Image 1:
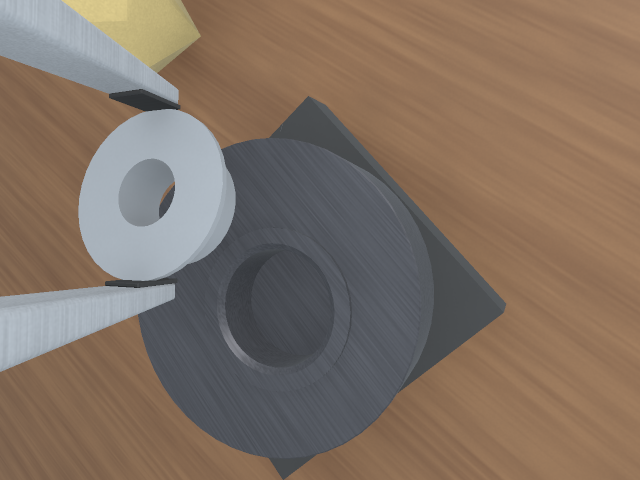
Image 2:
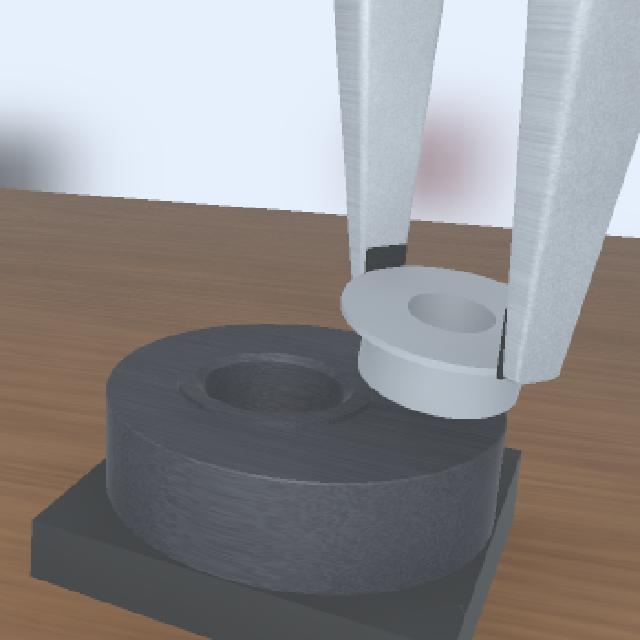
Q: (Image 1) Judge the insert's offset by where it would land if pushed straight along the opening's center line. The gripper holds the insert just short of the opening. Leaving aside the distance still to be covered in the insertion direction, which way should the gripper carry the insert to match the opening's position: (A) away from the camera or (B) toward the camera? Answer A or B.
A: B
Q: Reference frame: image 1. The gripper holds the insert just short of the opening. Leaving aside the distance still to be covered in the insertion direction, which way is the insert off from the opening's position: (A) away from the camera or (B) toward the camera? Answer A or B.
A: A
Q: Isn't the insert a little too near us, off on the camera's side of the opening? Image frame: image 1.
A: No
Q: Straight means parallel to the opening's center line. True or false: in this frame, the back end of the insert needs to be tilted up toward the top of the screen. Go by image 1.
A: False
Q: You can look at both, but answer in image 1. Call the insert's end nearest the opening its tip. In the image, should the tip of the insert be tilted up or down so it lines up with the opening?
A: up
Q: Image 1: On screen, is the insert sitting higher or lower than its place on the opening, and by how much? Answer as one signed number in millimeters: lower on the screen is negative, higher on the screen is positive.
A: +35.0 mm
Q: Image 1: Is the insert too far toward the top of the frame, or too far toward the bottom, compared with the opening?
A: Too far toward the top
